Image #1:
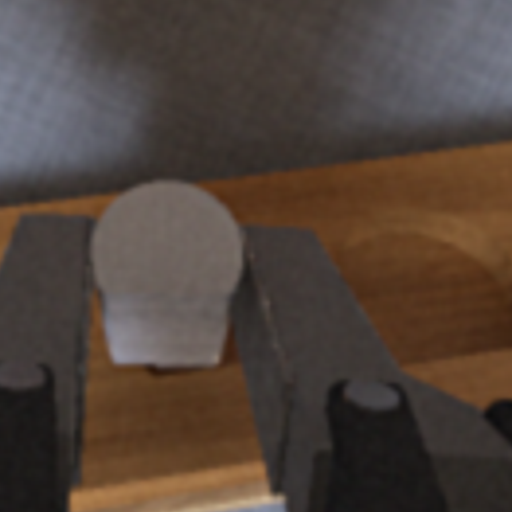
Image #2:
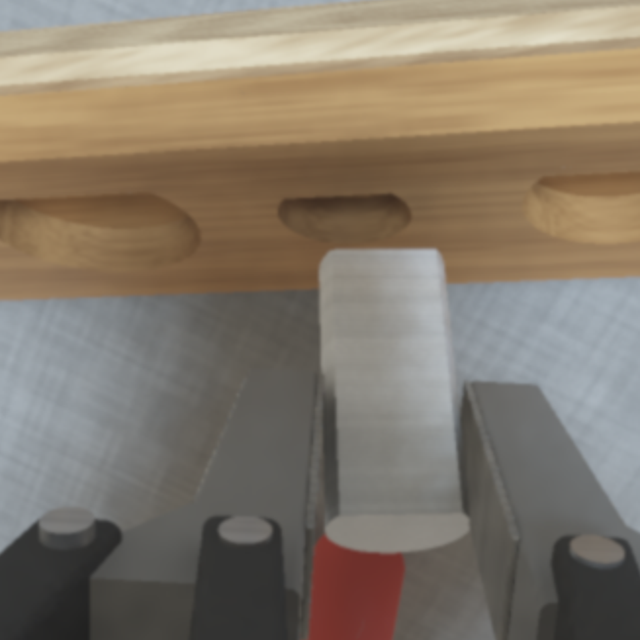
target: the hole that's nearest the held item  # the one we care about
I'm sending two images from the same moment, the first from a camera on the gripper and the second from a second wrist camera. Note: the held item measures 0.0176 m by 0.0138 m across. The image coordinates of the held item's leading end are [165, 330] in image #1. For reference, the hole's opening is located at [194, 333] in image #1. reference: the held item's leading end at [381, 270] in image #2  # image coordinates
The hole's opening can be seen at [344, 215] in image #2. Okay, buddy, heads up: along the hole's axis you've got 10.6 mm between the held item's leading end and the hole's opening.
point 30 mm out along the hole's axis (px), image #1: [214, 242]
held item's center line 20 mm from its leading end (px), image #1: [166, 293]
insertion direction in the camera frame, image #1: [-0.03, 0.59, 0.81]
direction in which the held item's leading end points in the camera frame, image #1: [0.03, 0.43, 0.90]
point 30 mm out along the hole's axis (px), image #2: [337, 410]
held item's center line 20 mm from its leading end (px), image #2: [389, 397]
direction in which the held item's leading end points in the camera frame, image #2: [-0.03, -0.83, 0.55]
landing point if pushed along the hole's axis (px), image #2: [382, 203]
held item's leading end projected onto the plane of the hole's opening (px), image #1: [160, 358]
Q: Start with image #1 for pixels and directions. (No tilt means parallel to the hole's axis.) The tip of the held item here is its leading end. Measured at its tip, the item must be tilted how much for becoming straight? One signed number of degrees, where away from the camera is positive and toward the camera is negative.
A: -11°
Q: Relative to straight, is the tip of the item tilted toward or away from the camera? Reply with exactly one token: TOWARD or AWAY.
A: AWAY
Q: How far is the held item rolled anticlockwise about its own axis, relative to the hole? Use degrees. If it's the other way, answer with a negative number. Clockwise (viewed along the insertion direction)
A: -12
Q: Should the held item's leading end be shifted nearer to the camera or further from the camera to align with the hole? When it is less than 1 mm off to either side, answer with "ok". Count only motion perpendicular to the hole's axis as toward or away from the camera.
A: further
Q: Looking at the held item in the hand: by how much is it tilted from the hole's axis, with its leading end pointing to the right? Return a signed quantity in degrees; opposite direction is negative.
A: 2
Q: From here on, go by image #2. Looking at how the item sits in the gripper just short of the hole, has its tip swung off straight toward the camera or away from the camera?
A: Its tip has swung 10° away from the camera.
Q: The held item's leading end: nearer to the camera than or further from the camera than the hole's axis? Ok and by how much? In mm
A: 4 mm nearer
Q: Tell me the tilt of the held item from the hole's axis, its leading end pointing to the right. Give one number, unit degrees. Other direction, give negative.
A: -4
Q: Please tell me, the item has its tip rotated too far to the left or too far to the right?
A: Too far to the left.
